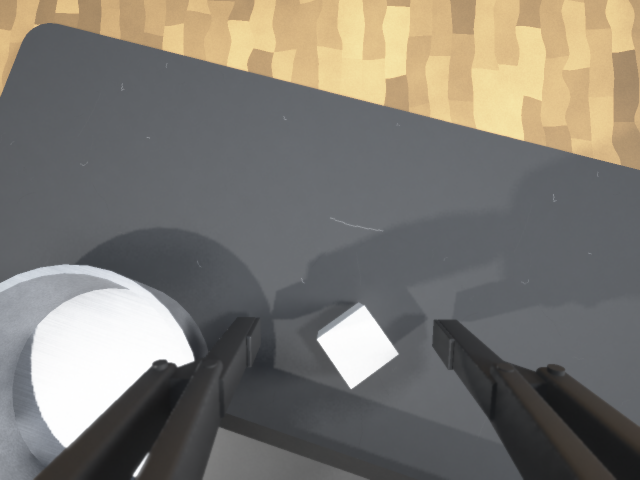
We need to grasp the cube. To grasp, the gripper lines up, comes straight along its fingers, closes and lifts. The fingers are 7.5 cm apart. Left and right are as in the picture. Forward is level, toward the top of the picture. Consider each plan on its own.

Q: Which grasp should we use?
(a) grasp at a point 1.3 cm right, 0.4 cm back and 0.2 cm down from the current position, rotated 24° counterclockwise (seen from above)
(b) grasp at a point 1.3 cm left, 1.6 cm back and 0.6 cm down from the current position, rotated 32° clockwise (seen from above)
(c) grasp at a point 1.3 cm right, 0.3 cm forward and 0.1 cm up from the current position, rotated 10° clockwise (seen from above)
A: (a)
